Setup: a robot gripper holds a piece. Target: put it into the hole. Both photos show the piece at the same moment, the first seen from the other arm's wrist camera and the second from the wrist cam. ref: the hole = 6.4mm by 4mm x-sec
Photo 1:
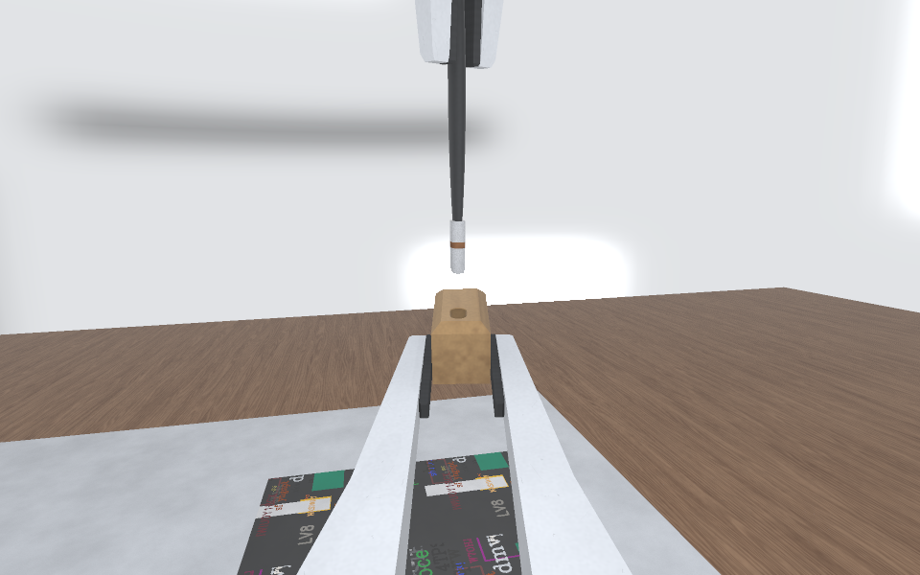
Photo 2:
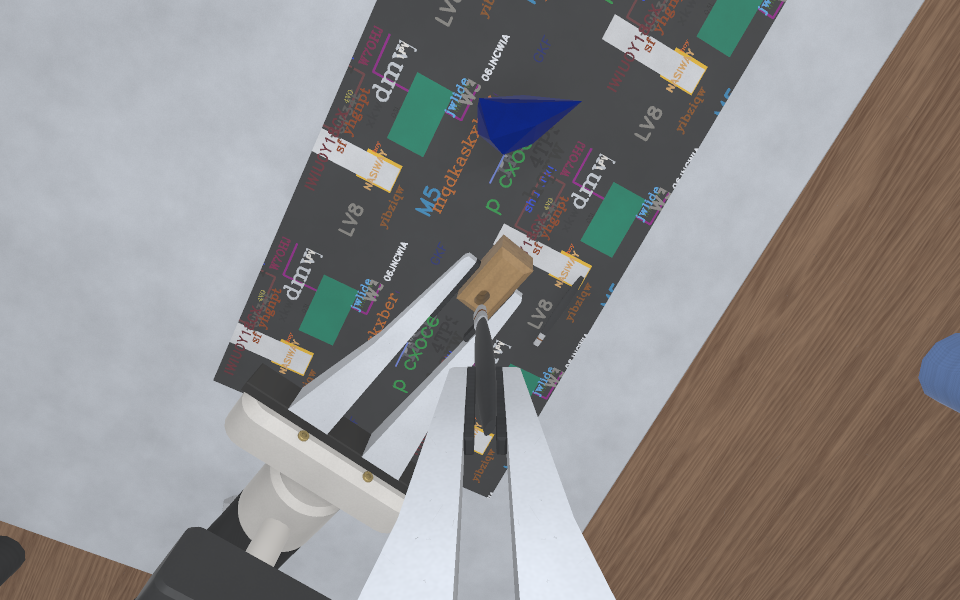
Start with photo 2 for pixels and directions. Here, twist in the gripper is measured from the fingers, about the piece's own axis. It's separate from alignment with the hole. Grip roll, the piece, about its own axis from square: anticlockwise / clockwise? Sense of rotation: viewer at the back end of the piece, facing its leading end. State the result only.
clockwise
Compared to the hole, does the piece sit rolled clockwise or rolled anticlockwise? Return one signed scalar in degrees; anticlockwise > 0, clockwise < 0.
11
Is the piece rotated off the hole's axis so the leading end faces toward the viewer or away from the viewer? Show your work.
Leading end at [479, 310]
50 mm back along its center line: [485, 376]
If it were straight, that would be at [464, 396]
The difference has a component of 22.7 px toward the viewer
At about 3.34 px/mm, that's 22.7 / 3.34 = 6.8 mm
Its back end leans asin(6.8 / 50) = 8° that way, so its leading end points away from the viewer
=> away
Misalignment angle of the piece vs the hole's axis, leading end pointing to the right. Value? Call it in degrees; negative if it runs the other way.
-5
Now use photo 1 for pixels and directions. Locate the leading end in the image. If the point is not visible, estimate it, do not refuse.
[457, 272]
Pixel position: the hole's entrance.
[458, 313]
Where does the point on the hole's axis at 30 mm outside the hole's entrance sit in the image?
[456, 192]
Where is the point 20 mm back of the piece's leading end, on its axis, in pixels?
[457, 187]
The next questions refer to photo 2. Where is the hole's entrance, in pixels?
[482, 298]
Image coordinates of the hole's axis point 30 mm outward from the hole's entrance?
[474, 338]
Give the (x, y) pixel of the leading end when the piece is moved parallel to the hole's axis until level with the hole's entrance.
[482, 297]
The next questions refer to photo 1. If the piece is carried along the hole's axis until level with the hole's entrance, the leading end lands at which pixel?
[458, 312]
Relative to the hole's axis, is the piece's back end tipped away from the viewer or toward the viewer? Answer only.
away
